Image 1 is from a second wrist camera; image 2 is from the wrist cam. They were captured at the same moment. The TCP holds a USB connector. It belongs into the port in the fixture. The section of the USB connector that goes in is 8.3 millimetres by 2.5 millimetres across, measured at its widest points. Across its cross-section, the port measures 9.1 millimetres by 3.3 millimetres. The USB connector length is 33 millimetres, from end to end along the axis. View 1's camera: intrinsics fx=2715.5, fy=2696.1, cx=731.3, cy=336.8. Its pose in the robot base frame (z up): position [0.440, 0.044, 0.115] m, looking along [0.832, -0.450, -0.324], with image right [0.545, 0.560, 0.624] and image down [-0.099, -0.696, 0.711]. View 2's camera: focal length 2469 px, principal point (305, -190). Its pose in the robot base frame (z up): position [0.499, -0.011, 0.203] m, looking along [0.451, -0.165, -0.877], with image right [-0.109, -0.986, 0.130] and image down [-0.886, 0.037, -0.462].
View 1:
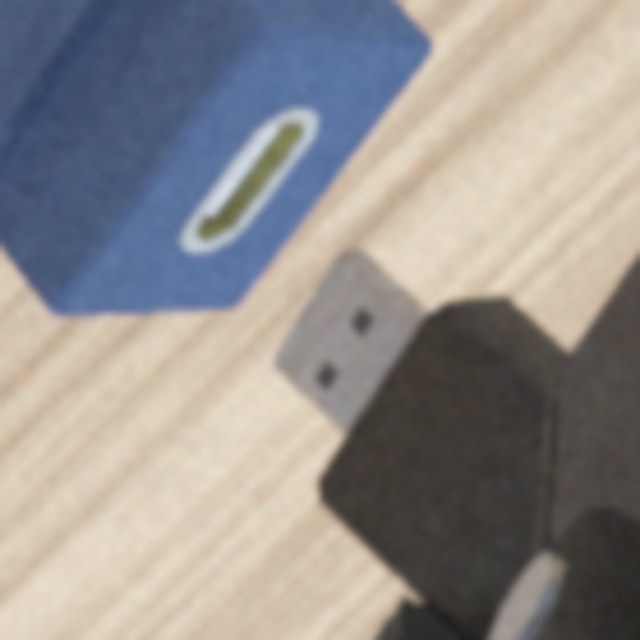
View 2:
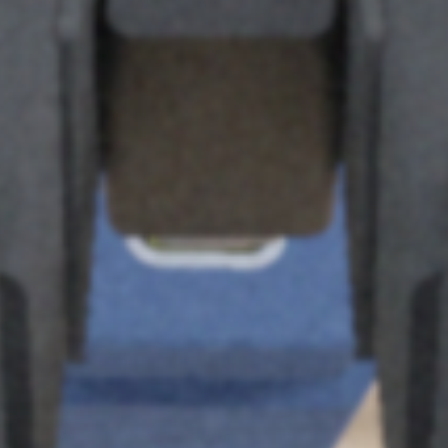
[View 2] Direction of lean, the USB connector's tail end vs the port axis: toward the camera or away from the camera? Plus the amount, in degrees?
away, 2°
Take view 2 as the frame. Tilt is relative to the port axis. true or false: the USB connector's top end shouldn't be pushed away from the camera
true
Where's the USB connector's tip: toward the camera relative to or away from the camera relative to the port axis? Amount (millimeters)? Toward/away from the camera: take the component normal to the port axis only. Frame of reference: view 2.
toward, 2.8 mm
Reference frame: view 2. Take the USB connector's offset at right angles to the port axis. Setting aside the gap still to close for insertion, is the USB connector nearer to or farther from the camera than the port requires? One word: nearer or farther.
nearer
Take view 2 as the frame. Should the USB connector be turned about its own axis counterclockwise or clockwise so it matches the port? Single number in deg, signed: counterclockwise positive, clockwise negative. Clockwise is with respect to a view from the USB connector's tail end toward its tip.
1
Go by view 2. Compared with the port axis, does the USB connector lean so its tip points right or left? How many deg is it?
right, 7°
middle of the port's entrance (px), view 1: (249, 181)
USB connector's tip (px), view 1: (315, 306)
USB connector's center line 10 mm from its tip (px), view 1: (446, 430)
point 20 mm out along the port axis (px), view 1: (468, 447)
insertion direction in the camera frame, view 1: [-0.62, -0.71, 0.32]
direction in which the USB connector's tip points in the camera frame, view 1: [-0.71, -0.63, 0.30]
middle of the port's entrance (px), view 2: (205, 230)
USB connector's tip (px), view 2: (220, 228)
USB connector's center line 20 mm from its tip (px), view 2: (220, 92)
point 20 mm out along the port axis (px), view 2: (237, 124)
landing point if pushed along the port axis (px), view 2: (206, 273)
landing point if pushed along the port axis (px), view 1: (212, 181)
